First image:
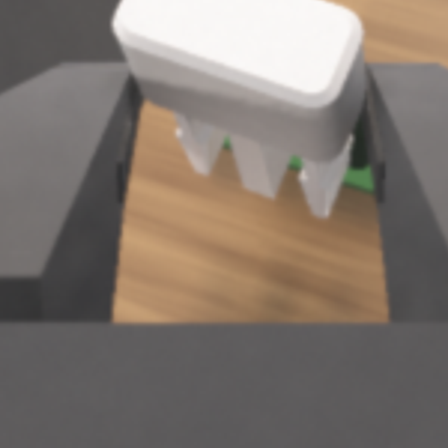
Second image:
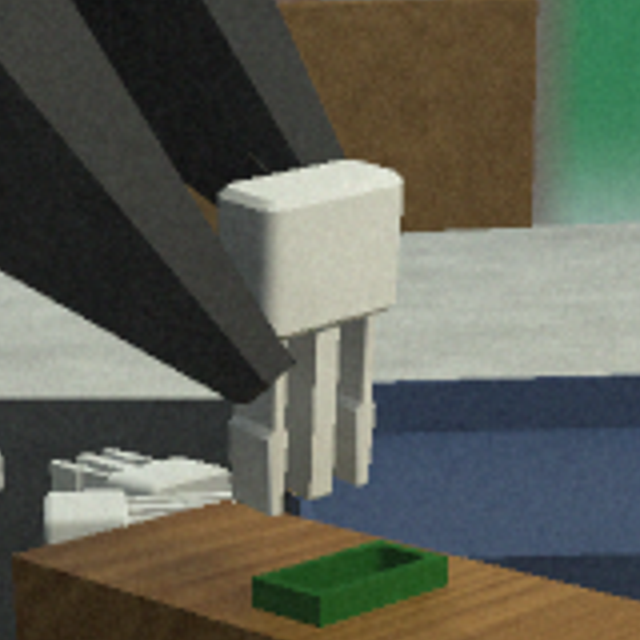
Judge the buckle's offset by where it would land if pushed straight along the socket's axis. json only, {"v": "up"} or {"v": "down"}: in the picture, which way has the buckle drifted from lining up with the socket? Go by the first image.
{"v": "down"}
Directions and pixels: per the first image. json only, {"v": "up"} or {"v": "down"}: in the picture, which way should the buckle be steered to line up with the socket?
{"v": "up"}
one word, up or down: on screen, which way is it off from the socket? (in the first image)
down
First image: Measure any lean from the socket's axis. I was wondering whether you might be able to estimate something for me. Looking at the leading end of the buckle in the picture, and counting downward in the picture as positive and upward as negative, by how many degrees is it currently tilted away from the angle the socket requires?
+6°
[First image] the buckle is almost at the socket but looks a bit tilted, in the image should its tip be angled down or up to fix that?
its tip should be angled up.
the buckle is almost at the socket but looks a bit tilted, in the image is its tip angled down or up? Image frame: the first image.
its tip is angled down.
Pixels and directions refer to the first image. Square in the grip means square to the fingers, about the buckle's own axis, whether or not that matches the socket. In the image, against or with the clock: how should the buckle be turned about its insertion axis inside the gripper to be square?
against the clock
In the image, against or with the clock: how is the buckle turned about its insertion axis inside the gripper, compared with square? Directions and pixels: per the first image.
with the clock
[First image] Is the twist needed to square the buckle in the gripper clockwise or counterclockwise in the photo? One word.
counterclockwise
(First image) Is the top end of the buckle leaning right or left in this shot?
Right.
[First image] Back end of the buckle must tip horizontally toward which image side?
Left
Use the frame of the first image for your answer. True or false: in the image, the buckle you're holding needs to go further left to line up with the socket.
False
